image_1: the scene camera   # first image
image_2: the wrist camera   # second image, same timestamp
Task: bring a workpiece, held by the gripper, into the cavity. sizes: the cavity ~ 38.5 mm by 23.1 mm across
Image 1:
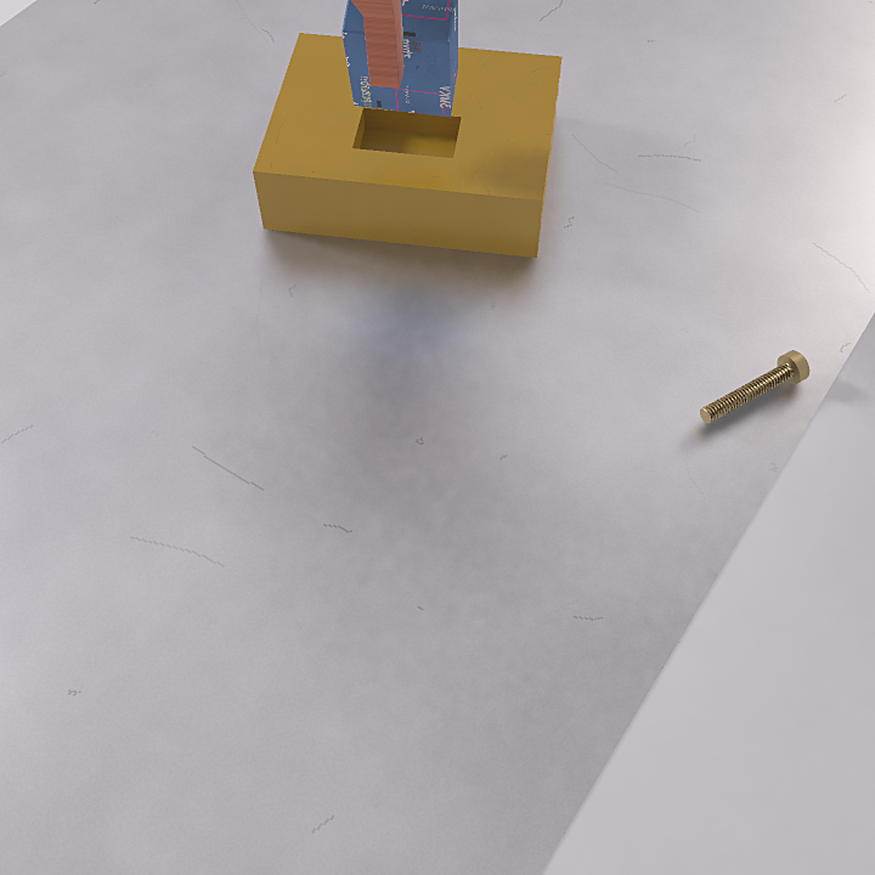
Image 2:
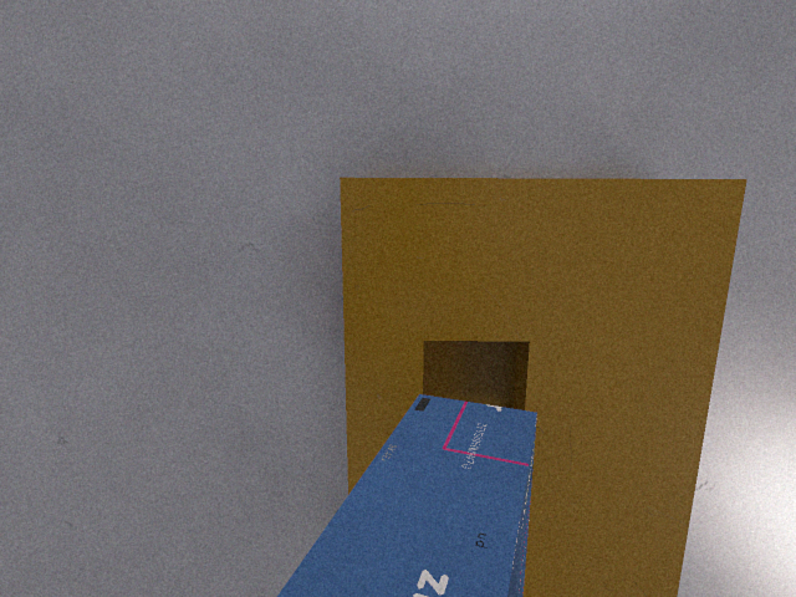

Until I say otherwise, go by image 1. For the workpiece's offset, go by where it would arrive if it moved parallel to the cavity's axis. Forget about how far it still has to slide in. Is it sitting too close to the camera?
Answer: Yes
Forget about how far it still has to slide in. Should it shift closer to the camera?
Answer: No
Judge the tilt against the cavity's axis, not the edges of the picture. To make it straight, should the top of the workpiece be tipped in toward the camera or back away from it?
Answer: It should be tipped 19.6 degrees back away from the camera.
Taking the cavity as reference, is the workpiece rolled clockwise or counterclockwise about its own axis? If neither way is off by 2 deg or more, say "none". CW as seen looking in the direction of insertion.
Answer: none
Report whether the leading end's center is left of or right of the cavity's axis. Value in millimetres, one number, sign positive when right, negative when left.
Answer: 0.2
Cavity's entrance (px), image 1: (407, 132)
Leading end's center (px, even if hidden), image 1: (406, 88)
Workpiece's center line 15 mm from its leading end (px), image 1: (404, 64)
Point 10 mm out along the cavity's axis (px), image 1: (406, 111)
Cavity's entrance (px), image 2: (473, 421)
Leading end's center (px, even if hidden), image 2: (473, 490)
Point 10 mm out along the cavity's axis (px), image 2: (480, 445)
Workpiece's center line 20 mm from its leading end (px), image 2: (444, 580)
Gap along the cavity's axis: 23.8 mm
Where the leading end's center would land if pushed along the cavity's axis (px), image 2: (458, 425)
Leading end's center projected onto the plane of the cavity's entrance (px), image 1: (408, 138)
